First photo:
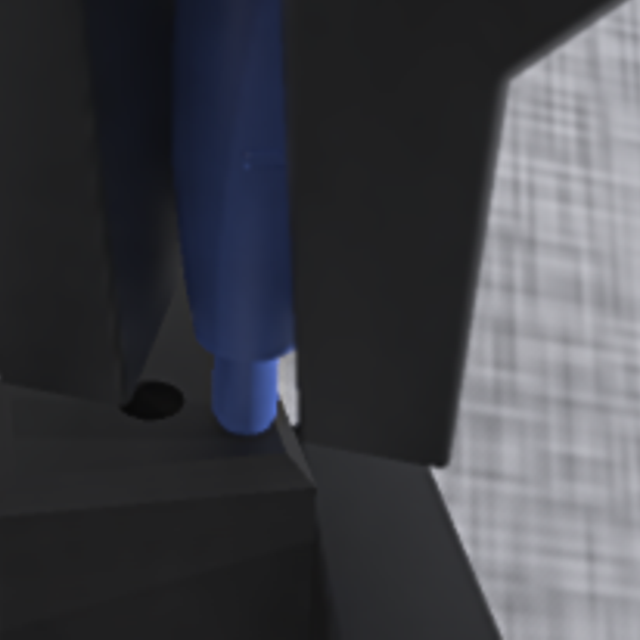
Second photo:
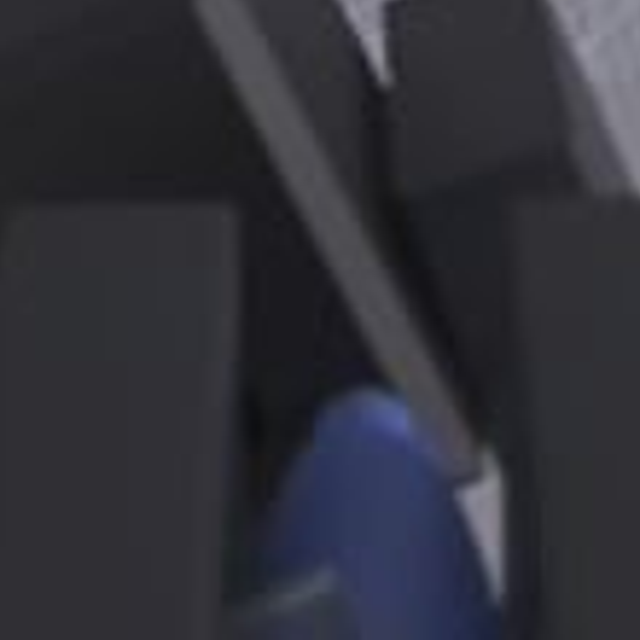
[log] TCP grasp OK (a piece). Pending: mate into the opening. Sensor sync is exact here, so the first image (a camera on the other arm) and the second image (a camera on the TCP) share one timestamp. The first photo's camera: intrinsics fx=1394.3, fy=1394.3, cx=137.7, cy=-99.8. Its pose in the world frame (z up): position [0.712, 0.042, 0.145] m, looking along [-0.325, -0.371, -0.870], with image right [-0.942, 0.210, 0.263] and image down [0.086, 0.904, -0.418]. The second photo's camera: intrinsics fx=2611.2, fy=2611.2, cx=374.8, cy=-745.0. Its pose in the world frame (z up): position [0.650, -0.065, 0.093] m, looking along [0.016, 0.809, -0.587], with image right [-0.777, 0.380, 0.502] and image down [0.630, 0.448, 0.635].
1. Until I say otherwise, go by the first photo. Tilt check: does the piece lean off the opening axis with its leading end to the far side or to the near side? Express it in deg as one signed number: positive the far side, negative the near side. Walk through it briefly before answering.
If it were straight, the piece would be seen about 56° from end-on
It's seen about 56° from end-on
Its back end leans 56 - 56 = 0°
Answer: 0

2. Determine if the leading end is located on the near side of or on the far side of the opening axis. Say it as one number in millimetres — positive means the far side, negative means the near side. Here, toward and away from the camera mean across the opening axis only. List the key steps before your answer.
The first photo: leading end at [244, 418], opening at [150, 400]
The second photo: leading end at [363, 429], opening at [211, 423]
Let g be the gap along the axis, d the offset away from the first photo's camera, and s the offset to the right in the first photo
s ≈ 5.7 mm
In the first photo it looks -1.0 mm out along the axis: 0.83 g + 0.55 d - 0.02 s = -1.0
In the second photo it looks -0.3 mm out along the axis: 0.44 g - 0.82 d - 0.35 s = -0.3
Solving: g = 0.2 mm, d = -1.9 mm
Answer: -1.9

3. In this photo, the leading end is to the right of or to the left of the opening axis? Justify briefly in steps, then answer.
Leading end at [244, 418], opening at [150, 400]
Gap along the axis ≈ 0.2 mm
Pushed straight in, it lands at [244, 421]
Its miss has a component of 93.9 px right
Scale that way ≈ 16.38 px/mm
Offset = 93.9 / 16.38 = 5.7 mm
Answer: right
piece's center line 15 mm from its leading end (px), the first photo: [252, 189]
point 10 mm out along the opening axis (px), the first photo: [150, 253]
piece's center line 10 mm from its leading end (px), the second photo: [369, 562]
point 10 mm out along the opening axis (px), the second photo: [196, 558]
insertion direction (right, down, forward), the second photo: [-0.01, -0.04, 1.00]
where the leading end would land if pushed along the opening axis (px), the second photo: [363, 427]
